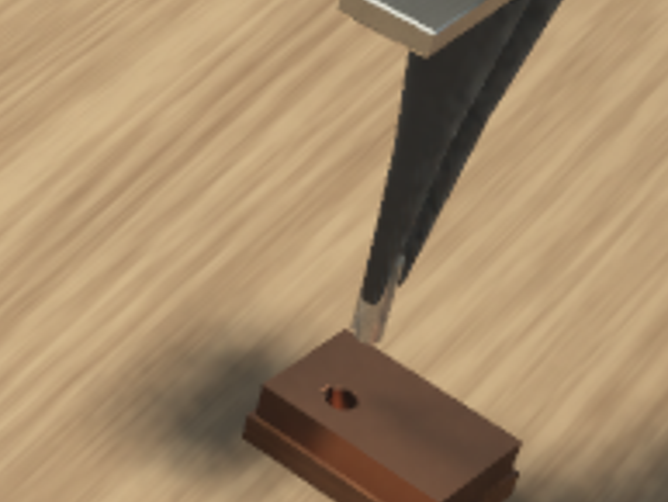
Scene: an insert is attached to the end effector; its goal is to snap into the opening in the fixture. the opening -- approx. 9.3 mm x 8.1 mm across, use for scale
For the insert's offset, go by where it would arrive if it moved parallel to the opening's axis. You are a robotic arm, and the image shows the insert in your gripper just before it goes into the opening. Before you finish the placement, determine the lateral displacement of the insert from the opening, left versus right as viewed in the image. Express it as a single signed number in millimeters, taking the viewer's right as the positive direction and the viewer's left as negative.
+2.1 mm

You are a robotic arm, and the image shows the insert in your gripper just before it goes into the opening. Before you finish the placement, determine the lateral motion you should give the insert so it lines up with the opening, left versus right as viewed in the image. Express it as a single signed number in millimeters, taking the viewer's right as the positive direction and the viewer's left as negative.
-2.1 mm

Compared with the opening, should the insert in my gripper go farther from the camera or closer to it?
It should go closer to the camera.

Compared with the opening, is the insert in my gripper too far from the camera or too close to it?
It's too far from the camera.

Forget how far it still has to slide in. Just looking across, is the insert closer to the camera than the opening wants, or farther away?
farther away
